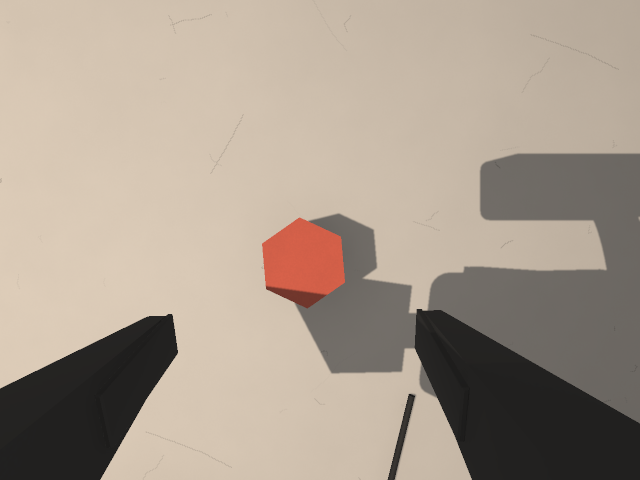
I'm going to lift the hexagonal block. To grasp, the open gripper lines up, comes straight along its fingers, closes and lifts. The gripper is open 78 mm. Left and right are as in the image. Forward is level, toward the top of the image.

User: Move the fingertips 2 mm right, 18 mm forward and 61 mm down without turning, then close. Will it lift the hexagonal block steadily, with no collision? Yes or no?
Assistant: Yes
